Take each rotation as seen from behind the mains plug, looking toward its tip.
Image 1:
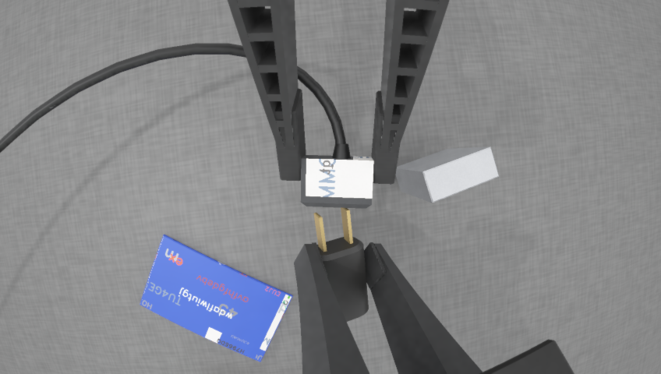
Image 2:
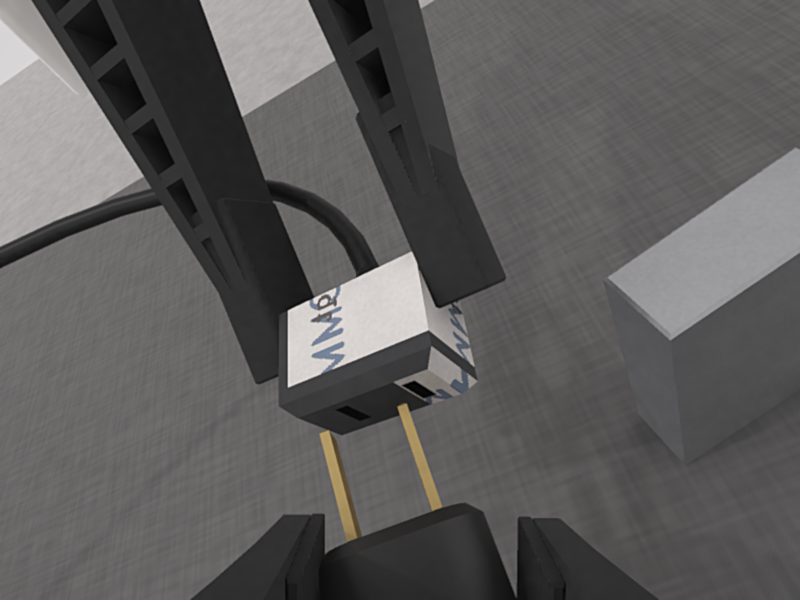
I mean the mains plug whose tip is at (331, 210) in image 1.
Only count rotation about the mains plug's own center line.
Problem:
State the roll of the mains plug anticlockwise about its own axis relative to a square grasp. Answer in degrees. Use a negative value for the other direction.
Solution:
4
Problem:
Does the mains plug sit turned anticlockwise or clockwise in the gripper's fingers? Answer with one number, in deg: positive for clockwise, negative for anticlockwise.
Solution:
-4
